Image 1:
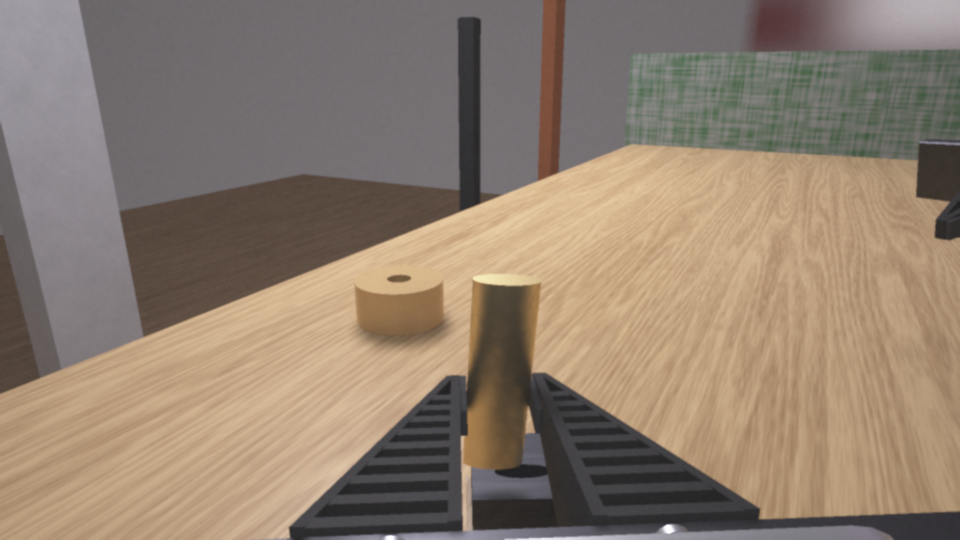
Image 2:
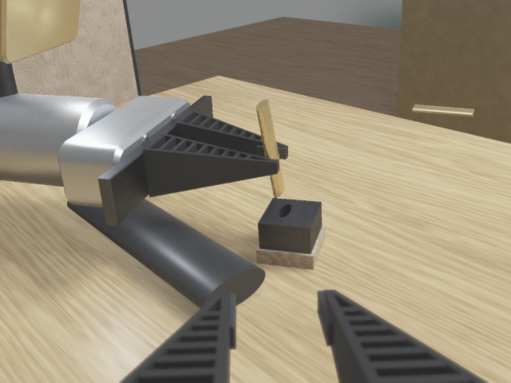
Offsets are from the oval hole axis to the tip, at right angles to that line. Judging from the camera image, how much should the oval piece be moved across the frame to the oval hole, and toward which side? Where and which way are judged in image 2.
3 mm toward the right
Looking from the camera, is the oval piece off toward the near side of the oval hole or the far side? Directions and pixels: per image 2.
Far side
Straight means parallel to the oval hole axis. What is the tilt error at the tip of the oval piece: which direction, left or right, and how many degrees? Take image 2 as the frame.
Right, 7°
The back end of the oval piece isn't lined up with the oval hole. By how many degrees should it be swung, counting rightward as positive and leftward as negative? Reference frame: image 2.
+7°
